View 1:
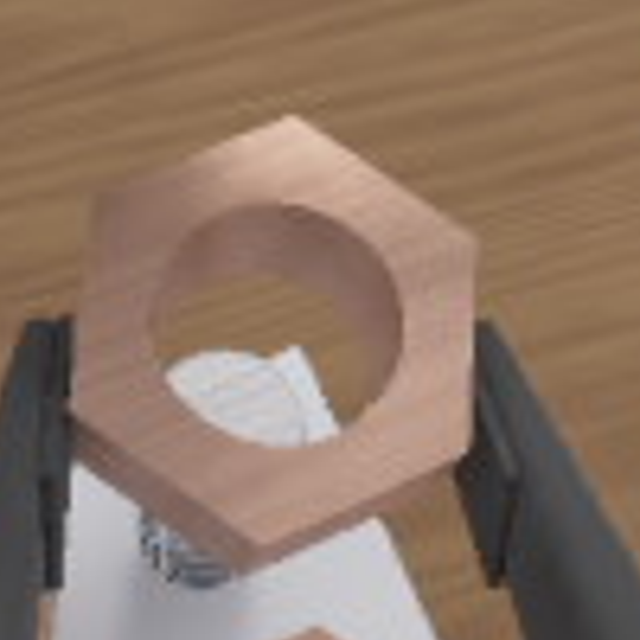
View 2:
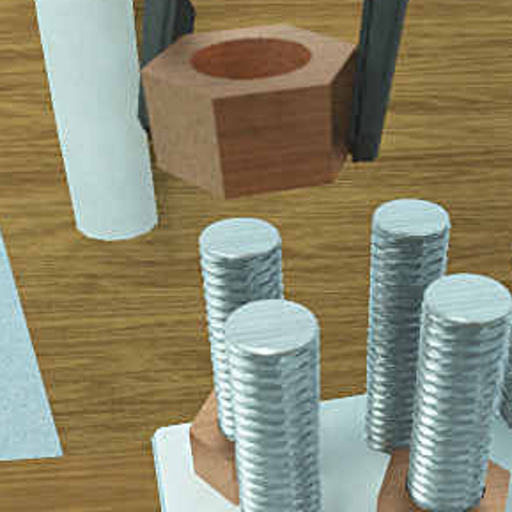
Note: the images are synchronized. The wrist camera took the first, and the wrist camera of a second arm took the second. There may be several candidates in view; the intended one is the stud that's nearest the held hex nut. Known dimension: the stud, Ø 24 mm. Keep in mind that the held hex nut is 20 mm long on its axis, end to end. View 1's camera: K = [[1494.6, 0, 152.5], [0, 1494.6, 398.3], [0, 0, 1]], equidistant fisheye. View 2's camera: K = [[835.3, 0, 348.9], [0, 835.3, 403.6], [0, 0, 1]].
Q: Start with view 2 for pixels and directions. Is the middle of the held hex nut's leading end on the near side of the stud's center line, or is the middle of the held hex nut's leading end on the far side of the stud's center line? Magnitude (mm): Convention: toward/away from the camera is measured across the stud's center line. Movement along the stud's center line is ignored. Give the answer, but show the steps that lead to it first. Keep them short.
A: View 2: leading end at (260, 153), stud at (271, 323)
View 1: leading end at (256, 380), stud at (223, 429)
Let g be the gap along the axis, d the offset away from view 2's camera, and s the offset to the right in view 2
s ≈ -0.3 mm
In view 2 it looks 36.8 mm out along the axis: 0.83 g + 0.56 d = 36.8
In view 1 it looks 6.1 mm out along the axis: 0.23 g - 0.86 d - 0.46 s = 6.1
Solving: g = 41.5 mm, d = 4.2 mm
So: 4.2 mm to the far side
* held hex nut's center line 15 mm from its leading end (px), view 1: (272, 337)
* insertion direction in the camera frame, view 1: [-0.01, 0.25, 0.97]
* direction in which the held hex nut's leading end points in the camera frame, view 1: [-0.04, 0.27, 0.96]
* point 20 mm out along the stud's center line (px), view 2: (267, 251)
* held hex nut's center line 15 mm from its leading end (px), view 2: (253, 84)
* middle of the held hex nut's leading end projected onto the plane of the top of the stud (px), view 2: (269, 313)
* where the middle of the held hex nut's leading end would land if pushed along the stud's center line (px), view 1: (233, 458)
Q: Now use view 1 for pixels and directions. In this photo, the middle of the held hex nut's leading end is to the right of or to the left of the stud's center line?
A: right
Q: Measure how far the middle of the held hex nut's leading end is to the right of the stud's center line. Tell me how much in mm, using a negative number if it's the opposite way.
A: 1.4
